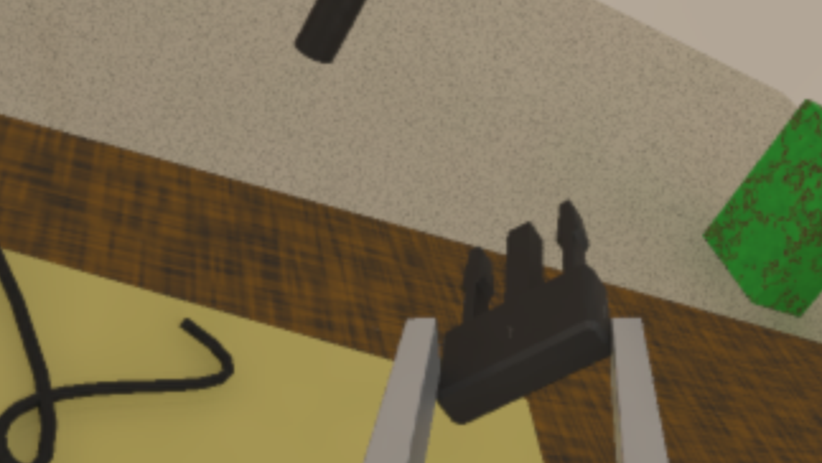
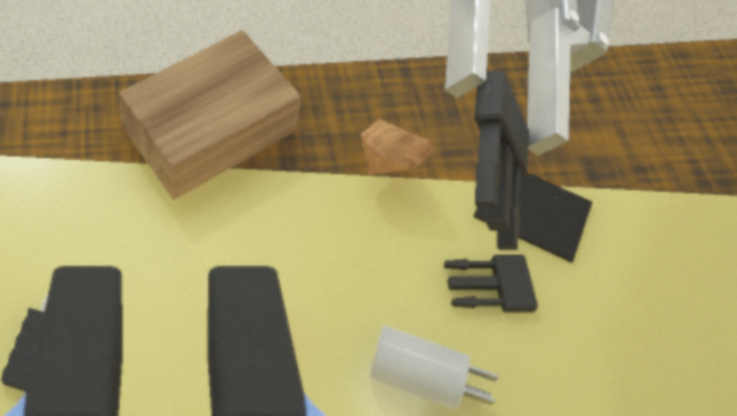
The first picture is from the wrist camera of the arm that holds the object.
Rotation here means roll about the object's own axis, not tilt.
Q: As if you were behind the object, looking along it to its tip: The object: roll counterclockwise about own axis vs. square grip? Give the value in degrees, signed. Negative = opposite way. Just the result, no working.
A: 29.1
